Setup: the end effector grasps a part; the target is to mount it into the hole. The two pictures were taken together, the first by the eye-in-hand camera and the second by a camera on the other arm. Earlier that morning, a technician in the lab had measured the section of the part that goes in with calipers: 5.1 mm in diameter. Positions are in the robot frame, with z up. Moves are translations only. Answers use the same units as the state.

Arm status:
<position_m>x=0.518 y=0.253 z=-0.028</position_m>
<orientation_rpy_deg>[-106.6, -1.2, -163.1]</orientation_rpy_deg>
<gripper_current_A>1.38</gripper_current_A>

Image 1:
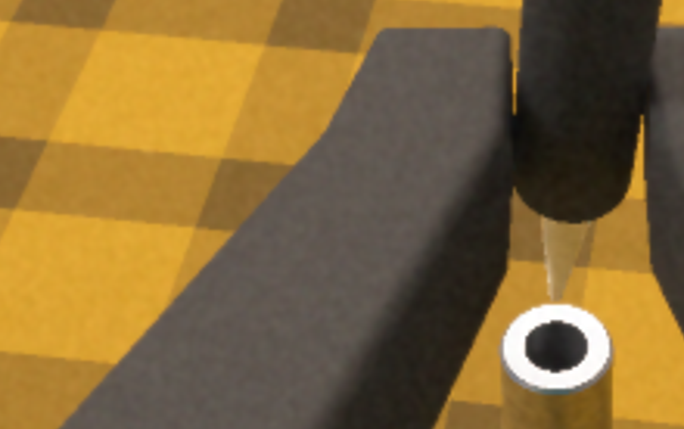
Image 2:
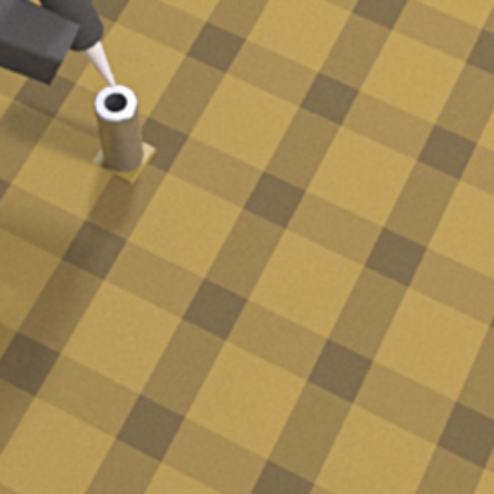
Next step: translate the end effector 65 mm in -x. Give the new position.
x=0.453 y=0.253 z=-0.028

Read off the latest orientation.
[-106.6, -1.2, -163.1]
